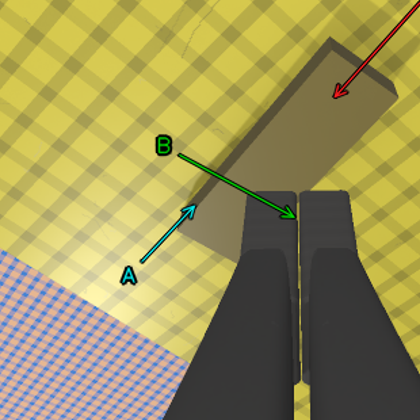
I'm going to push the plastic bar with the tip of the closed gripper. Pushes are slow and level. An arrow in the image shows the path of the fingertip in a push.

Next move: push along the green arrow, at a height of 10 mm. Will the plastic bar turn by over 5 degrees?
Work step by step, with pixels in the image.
The push goes from (179, 155) to (293, 216).
In the image, it goes mostly right.
The center of mass is at (280, 159).
The push's line passes below the center of mass.
Pushing right, below the center of mass, turns it counterclockwise.
Answer: Yes
